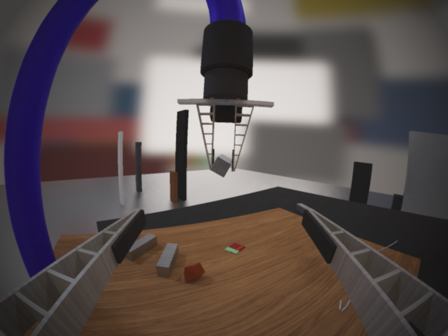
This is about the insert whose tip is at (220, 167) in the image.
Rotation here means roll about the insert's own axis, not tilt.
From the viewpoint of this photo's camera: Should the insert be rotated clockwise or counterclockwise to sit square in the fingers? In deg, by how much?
27° counterclockwise
